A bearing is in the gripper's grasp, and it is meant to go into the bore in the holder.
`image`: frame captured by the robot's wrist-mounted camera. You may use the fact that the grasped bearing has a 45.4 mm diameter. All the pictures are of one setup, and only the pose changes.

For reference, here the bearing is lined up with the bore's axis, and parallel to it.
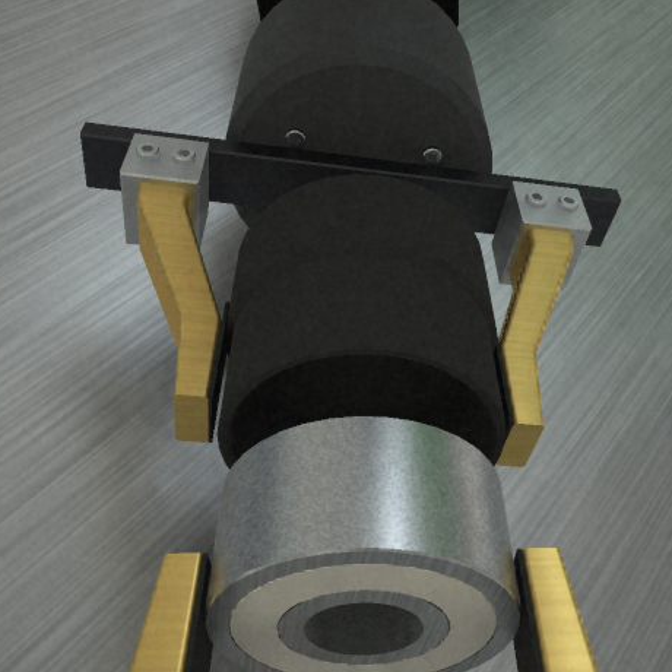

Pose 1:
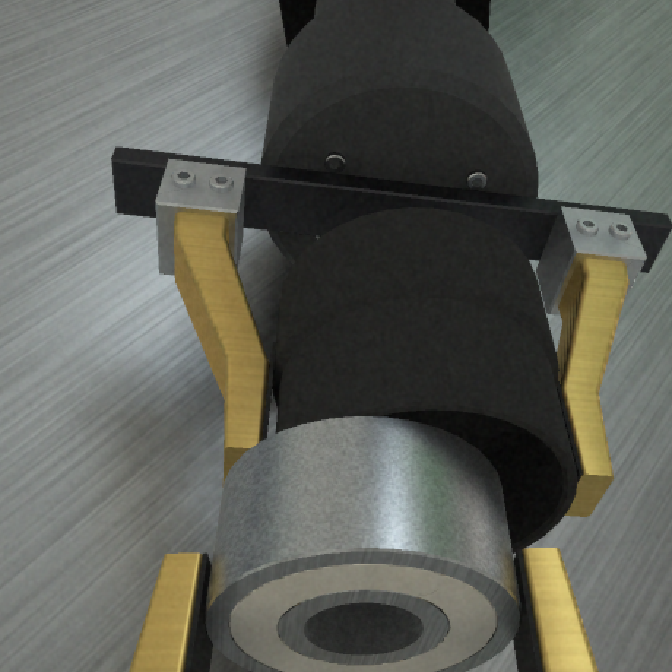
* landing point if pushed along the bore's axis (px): (362, 503)

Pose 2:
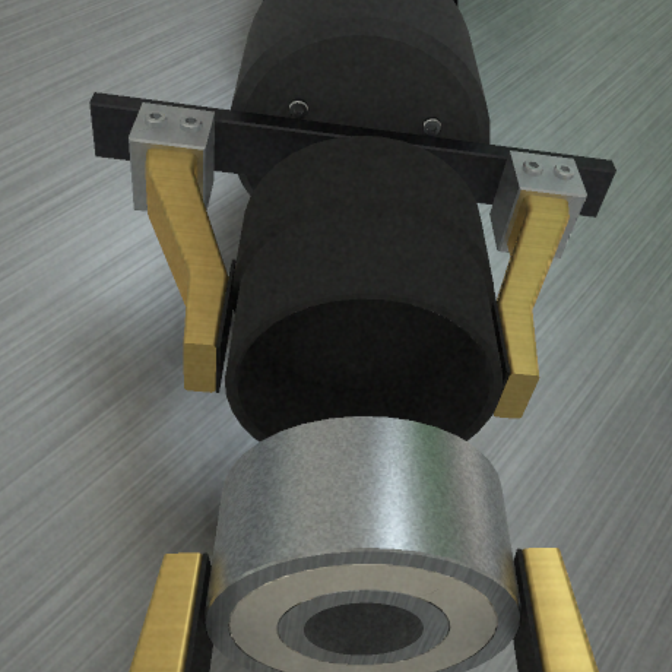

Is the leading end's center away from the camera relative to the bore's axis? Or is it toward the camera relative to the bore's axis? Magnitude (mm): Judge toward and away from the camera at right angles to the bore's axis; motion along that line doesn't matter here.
away, 2.6 mm
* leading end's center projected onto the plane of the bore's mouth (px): (361, 403)

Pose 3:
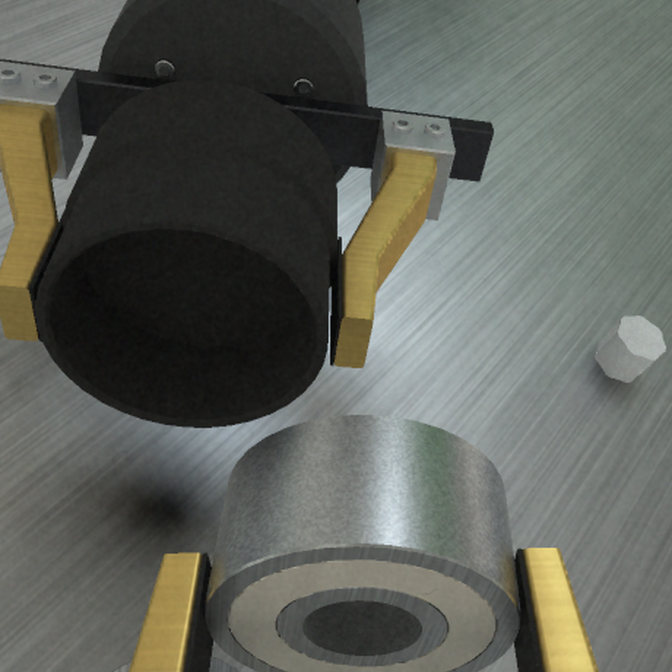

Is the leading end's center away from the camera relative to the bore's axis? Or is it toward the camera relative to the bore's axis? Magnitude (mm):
away, 9.5 mm
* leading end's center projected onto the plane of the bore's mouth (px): (362, 387)

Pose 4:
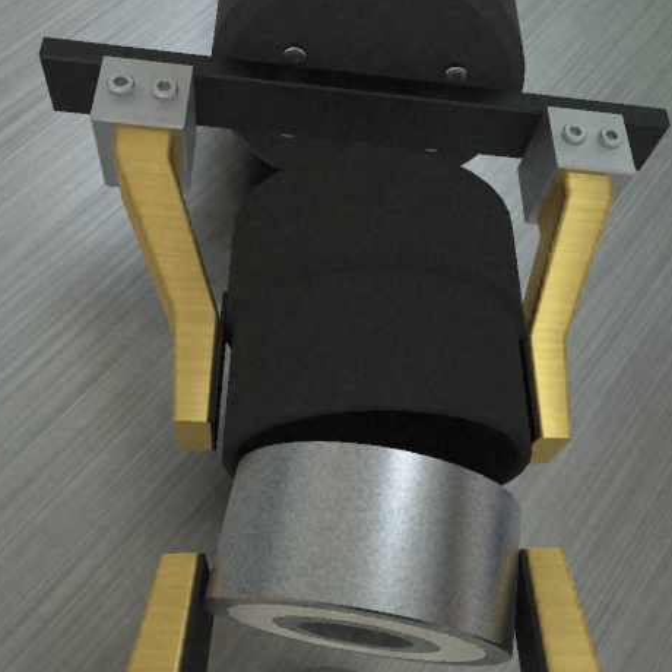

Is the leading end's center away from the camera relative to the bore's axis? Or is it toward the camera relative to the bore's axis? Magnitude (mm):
toward, 0.1 mm
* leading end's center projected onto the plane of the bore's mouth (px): (376, 467)

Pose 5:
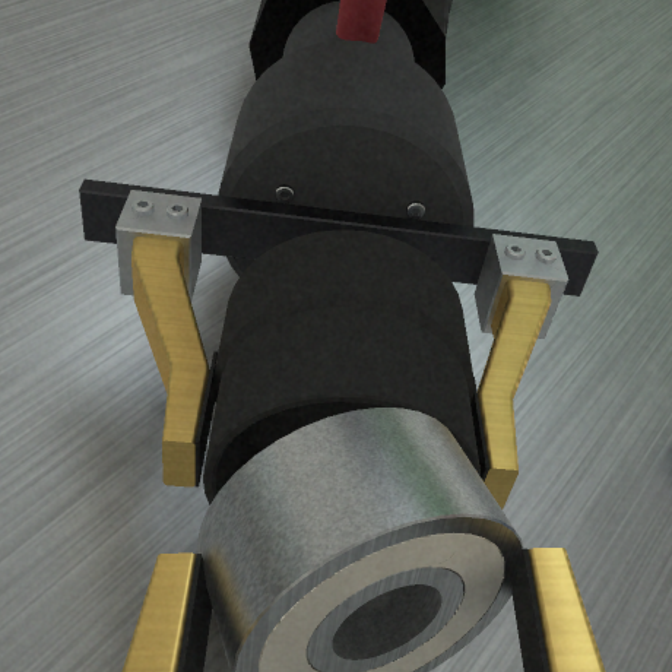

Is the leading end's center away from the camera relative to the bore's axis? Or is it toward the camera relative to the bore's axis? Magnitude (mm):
toward, 8.4 mm
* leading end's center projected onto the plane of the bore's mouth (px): (337, 461)

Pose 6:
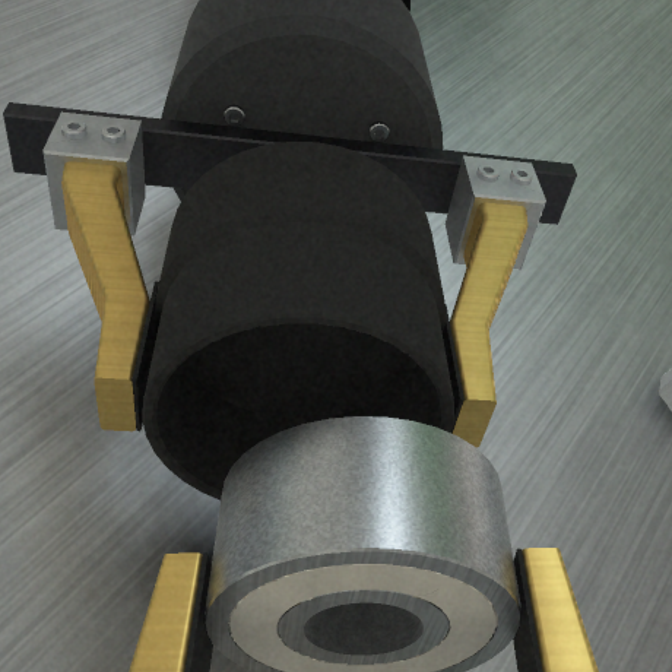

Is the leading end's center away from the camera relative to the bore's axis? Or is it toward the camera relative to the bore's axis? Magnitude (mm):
away, 9.7 mm
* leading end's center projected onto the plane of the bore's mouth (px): (360, 462)

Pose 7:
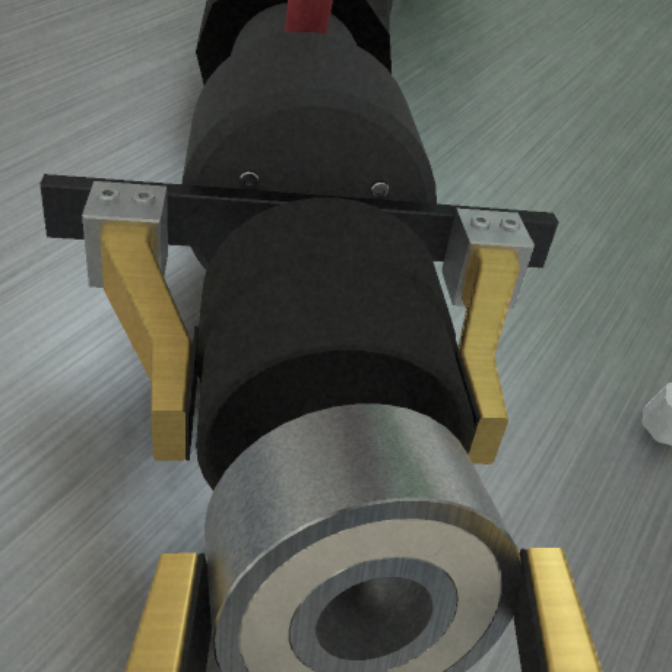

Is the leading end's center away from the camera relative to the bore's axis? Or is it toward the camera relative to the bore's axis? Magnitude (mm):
0.0 mm
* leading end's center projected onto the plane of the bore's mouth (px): (337, 449)
